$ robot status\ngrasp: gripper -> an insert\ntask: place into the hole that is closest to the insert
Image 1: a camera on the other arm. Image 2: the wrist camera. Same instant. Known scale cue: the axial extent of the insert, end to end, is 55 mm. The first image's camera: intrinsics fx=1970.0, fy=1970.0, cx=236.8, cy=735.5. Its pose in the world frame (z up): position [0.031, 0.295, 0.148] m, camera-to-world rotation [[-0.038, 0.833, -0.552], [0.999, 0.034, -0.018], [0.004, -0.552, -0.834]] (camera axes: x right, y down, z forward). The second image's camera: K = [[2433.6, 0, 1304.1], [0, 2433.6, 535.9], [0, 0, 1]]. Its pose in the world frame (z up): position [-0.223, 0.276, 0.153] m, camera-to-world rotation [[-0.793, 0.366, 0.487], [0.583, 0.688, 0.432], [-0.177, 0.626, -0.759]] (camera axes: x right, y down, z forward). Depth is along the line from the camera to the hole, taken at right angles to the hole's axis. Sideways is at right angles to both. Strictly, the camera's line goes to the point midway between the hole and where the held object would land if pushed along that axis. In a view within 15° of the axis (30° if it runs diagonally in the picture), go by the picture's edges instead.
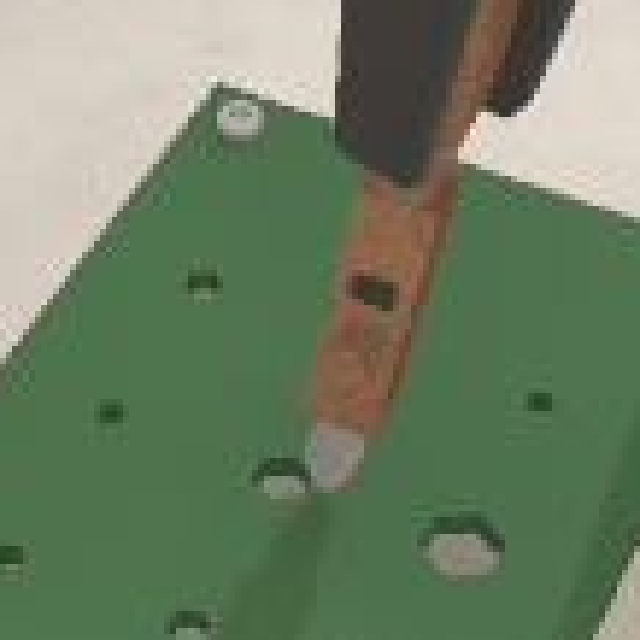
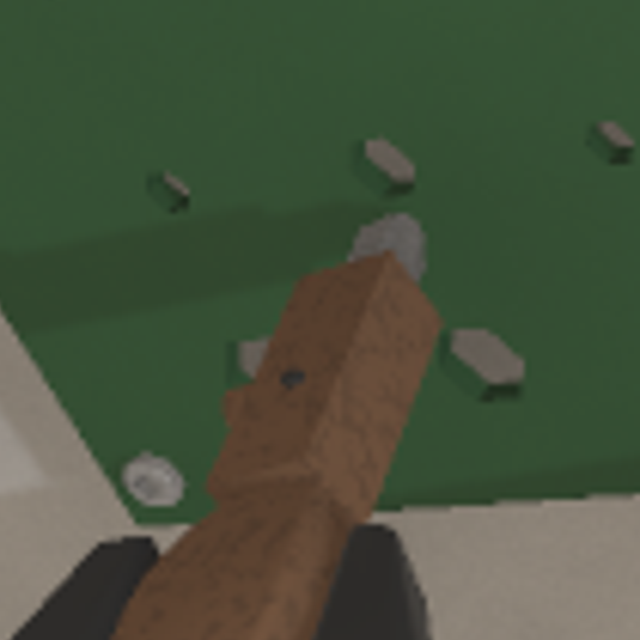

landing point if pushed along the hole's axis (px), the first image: (325, 490)
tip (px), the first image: (326, 482)
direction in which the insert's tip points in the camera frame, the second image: [-0.03, -0.68, 0.74]
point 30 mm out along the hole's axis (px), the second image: (169, 402)
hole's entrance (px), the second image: (382, 168)
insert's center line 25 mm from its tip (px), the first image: (390, 256)
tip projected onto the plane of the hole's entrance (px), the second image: (409, 216)
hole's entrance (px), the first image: (283, 477)
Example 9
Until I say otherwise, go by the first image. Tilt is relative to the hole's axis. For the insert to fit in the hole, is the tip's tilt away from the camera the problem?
No
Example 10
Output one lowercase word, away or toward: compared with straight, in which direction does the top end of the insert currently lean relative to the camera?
away
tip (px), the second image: (402, 224)
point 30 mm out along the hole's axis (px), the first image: (291, 228)
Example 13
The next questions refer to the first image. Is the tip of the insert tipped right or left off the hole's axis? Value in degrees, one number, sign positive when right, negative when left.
-10
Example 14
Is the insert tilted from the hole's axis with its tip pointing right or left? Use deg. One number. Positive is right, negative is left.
-10
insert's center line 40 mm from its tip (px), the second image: (251, 591)
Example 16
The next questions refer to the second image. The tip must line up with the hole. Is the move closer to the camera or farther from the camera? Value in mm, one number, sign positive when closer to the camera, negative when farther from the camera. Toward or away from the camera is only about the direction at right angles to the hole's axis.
2
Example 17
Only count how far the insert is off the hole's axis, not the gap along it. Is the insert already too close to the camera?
No
